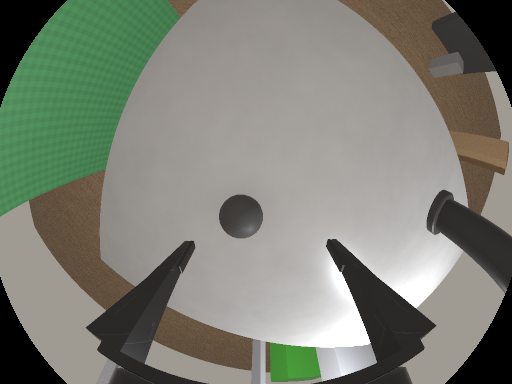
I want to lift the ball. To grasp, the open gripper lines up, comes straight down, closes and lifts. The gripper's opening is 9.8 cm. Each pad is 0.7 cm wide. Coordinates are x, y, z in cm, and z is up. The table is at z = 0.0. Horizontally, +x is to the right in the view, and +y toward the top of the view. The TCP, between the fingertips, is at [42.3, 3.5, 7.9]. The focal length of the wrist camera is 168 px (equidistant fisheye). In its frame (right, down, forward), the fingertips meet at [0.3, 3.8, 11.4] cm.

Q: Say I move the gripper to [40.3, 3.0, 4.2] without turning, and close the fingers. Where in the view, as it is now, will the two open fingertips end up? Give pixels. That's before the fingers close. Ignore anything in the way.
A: [189, 224] and [292, 225]

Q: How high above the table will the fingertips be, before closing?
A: 4.2 cm

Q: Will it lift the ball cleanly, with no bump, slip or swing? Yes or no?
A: No

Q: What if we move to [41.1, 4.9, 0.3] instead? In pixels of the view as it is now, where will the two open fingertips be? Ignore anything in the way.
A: [206, 193] and [294, 192]

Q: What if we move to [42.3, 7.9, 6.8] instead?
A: [191, 183] and [330, 181]

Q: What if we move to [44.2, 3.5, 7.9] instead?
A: [219, 246] and [348, 240]

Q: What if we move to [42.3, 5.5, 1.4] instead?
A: [213, 191] and [307, 190]

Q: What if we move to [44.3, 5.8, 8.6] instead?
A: [215, 223] and [362, 218]

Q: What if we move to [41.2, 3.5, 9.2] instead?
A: [175, 253] and [318, 255]

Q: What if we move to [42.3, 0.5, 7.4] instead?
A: [202, 268] and [317, 267]

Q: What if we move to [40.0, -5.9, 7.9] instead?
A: [194, 307] and [284, 312]
